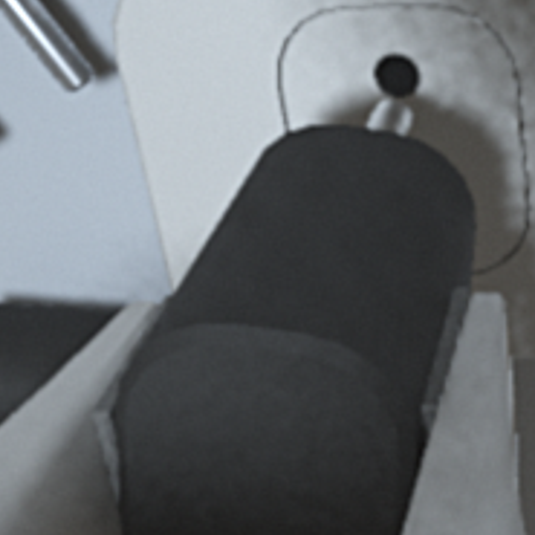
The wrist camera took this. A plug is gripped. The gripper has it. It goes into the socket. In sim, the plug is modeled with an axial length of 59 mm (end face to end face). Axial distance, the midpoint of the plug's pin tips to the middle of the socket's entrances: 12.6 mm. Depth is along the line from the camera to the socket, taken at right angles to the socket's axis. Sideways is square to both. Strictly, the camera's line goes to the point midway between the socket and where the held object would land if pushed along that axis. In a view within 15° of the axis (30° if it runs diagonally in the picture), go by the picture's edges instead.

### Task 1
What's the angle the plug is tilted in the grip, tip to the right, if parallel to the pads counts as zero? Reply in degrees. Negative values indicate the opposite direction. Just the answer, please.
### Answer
0
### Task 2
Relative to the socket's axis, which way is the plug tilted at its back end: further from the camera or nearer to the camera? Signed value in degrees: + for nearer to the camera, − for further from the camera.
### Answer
0
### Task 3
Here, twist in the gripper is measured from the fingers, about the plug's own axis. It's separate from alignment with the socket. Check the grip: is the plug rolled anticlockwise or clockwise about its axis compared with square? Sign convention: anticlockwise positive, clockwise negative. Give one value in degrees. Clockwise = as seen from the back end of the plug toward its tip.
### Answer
-10
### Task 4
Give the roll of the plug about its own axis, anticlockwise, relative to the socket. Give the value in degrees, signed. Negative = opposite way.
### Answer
-10
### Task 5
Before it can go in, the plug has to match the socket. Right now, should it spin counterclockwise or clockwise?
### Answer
counterclockwise
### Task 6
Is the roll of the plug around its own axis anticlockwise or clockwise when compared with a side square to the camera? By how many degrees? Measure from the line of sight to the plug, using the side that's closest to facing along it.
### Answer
anticlockwise, 17 degrees
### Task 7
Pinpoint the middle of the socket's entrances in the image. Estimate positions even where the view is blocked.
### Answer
(406, 148)
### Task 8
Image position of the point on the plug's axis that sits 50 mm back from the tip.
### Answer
(289, 435)
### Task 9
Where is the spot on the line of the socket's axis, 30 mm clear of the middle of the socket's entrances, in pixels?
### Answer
(361, 260)
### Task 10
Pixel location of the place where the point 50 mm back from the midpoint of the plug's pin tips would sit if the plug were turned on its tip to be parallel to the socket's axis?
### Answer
(290, 434)
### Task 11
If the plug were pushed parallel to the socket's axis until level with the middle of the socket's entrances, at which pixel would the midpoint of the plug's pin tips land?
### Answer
(406, 148)
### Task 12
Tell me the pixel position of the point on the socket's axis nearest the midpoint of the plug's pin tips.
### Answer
(389, 191)
